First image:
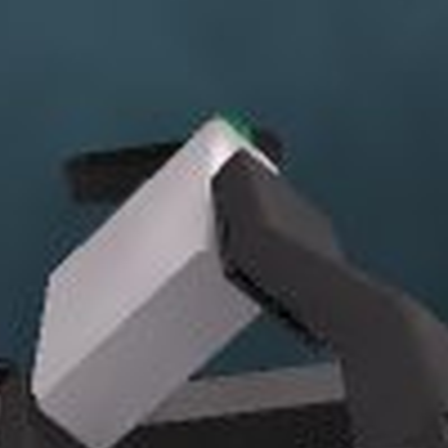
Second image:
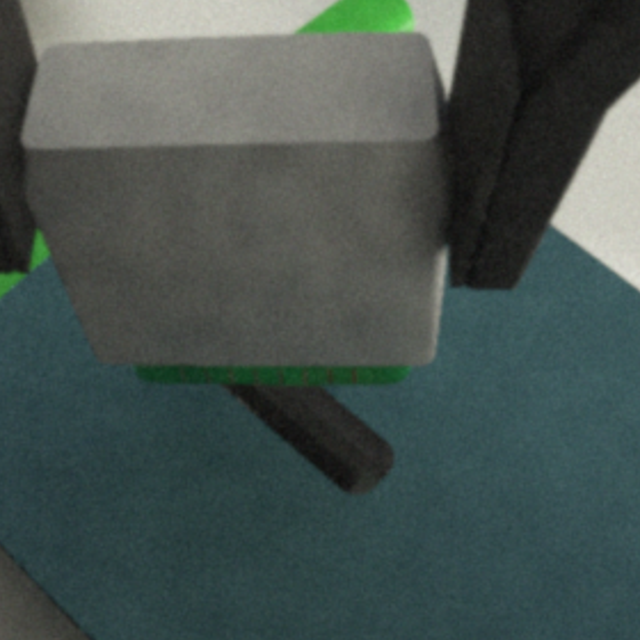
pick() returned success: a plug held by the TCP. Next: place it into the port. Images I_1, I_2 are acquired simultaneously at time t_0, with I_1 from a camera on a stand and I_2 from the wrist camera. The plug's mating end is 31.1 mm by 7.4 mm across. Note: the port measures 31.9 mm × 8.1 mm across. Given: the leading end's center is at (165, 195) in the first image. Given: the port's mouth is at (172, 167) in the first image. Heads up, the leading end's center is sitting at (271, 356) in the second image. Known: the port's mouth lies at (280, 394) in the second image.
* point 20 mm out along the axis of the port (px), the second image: (281, 318)
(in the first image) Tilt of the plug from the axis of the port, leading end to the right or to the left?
right
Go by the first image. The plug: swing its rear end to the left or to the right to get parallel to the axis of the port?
right
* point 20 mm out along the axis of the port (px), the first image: (179, 231)
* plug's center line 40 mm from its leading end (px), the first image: (152, 338)
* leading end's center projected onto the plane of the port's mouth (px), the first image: (162, 169)
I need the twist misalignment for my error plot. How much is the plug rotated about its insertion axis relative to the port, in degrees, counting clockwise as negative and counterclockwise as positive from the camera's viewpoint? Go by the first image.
41°
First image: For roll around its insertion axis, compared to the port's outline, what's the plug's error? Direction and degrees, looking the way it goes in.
Counterclockwise 41°
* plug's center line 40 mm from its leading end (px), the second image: (233, 120)
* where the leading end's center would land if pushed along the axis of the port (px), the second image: (271, 386)
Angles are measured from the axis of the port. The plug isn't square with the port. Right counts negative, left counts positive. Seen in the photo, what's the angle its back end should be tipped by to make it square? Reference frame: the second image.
-4°
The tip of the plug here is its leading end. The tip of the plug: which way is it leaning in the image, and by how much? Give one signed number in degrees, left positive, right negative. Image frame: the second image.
-4°
